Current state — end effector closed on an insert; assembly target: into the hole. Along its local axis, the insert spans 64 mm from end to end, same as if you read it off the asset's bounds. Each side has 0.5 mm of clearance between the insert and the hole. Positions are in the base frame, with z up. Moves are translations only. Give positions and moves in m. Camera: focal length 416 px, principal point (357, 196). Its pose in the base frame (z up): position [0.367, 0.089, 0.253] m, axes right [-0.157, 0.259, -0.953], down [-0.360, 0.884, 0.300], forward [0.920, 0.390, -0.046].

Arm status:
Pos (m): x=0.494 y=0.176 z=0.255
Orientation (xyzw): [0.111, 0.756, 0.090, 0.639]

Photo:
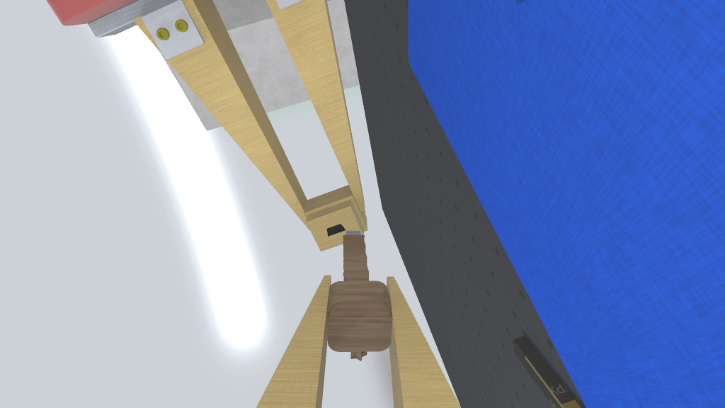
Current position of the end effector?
x=0.494 y=0.176 z=0.255

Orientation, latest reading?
[0.111, 0.756, 0.090, 0.639]

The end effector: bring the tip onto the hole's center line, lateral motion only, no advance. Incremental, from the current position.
x=0.001 y=0.000 z=0.008
